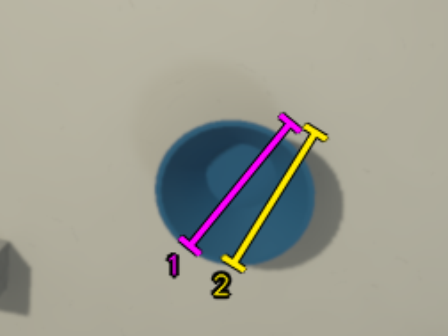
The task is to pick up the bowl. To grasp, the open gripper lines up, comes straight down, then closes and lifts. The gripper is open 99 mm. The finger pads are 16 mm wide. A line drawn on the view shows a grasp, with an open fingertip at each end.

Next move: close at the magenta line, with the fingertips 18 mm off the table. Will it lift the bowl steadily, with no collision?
Yes.
